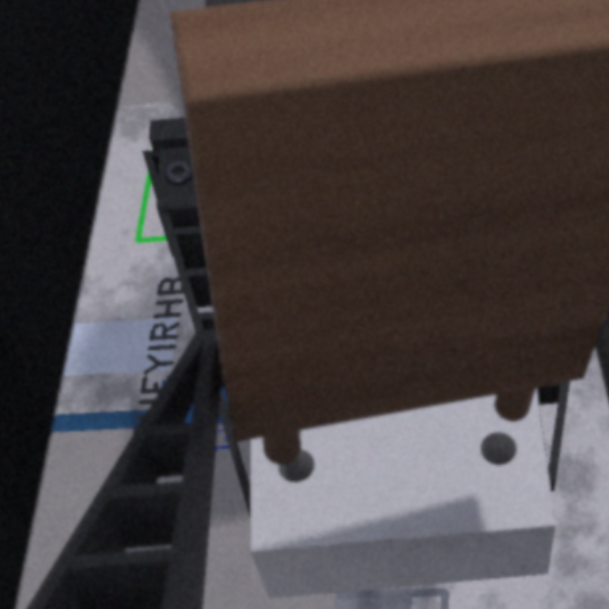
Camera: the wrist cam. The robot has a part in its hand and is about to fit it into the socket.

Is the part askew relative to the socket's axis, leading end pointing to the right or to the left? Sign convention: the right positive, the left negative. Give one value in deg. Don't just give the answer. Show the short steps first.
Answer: Leading end at (399, 428)
50 mm back along its center line: (420, 230)
If it were straight, that would be at (378, 230)
The difference has a component of 41.5 px to the right
At about 8.92 px/mm, that's 41.5 / 8.92 = 4.7 mm
Its back end leans asin(4.7 / 50) = 5° that way, so its leading end points to the left
Final answer: -5
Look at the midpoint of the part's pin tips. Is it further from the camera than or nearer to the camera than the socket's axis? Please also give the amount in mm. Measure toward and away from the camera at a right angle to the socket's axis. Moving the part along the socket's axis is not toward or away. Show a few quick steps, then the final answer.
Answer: Leading end at (399, 428), socket at (397, 457)
Gap along the axis ≈ 29.0 mm
Pushed straight in, it lands at (407, 506)
Its miss has a component of 49.7 px nearer to the camera
Scale that way ≈ 5.54 px/mm
Offset = 49.7 / 5.54 = 9.0 mm
Final answer: 9.0 mm nearer
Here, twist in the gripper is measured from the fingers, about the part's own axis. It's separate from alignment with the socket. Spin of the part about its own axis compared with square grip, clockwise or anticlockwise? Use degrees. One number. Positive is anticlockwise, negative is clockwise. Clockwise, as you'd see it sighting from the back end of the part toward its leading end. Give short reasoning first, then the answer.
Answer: Across its leading end, its midline runs from (264, 453) to (528, 404)
Square in the fingers, that would run from (262, 433) to (532, 422)
So it's rolled about 9° anticlockwise
Final answer: 9
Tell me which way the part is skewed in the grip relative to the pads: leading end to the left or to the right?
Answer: Left
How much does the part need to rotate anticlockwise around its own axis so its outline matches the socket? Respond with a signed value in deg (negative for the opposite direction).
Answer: -9
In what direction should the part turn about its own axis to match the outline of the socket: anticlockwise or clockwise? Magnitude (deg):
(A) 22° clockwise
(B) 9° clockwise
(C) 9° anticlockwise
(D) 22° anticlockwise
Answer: B
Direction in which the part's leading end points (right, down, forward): [-0.08, 0.53, 0.84]
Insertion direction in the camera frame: [0.02, 0.53, 0.85]
